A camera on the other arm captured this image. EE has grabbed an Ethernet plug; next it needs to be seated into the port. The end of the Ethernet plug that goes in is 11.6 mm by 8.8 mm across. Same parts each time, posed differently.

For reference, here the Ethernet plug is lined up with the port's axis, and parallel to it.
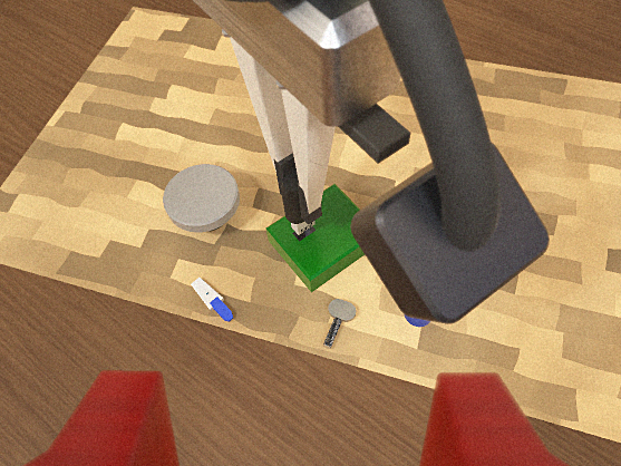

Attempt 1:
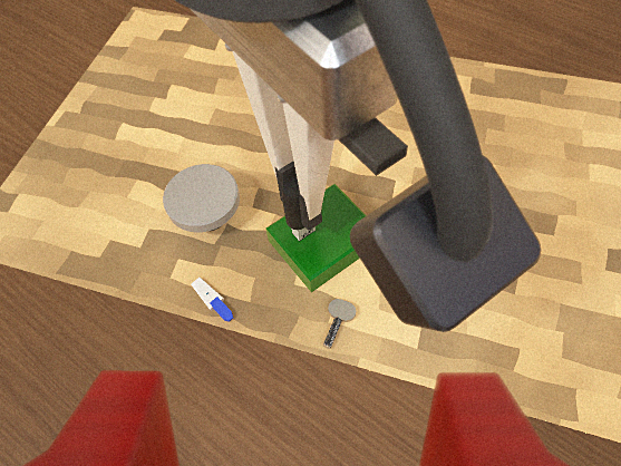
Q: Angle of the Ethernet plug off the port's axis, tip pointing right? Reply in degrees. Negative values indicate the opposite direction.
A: 0.2
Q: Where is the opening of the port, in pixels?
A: [304, 231]
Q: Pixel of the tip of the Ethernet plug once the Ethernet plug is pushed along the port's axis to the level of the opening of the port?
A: [304, 231]

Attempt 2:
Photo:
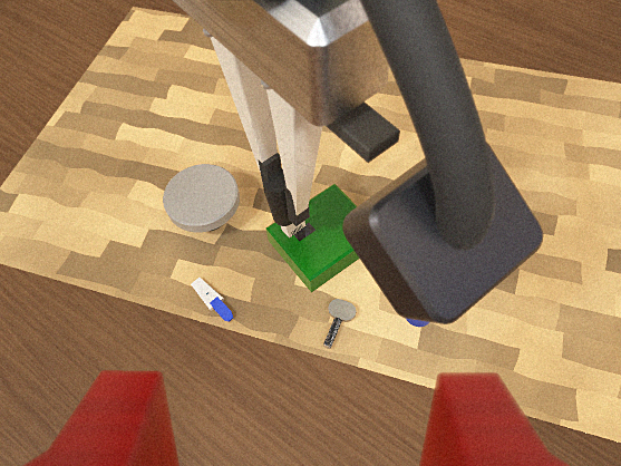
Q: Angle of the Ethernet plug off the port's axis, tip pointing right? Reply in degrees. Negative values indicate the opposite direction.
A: 3.9
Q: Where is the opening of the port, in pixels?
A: [304, 231]
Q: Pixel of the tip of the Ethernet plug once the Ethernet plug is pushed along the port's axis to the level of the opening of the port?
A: [295, 237]

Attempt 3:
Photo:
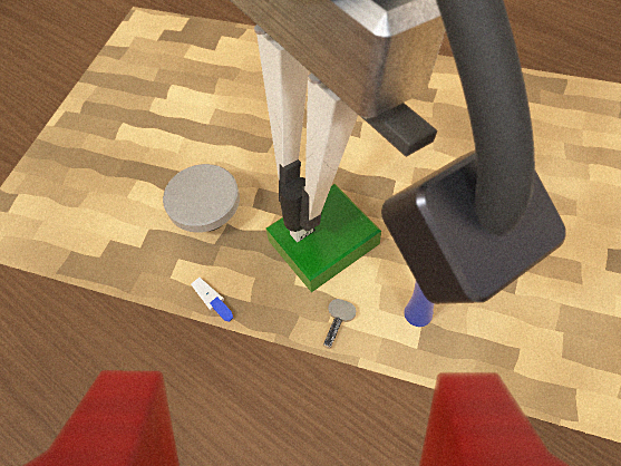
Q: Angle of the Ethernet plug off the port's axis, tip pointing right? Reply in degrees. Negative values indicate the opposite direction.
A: 0.0
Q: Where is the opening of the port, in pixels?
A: [304, 231]
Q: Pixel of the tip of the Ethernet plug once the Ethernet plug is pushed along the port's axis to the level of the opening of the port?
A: [301, 233]

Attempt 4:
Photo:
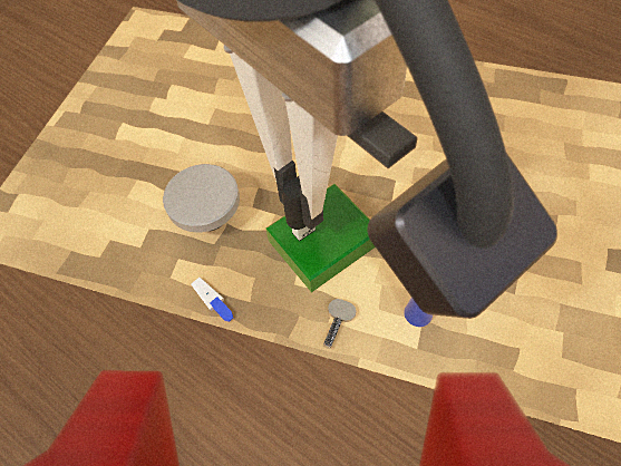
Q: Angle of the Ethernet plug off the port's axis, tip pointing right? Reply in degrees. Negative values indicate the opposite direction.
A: 0.0
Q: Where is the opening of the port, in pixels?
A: [304, 231]
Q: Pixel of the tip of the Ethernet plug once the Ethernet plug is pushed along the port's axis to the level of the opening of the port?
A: [304, 231]

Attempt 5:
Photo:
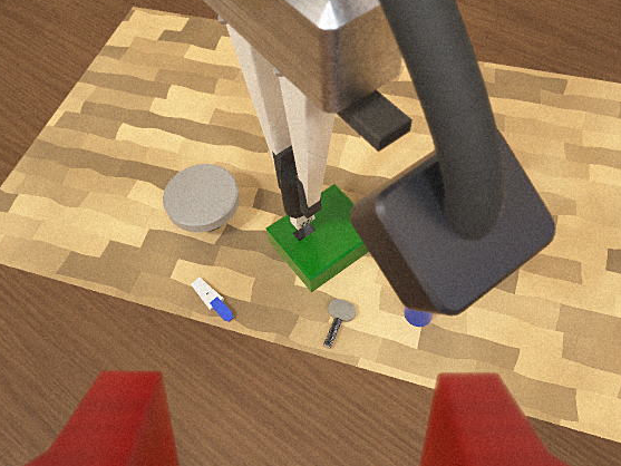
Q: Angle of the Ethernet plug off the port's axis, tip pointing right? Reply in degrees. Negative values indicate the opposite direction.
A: 0.1
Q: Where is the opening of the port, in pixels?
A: [304, 231]
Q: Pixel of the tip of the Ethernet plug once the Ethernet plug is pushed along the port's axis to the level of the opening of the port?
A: [304, 231]
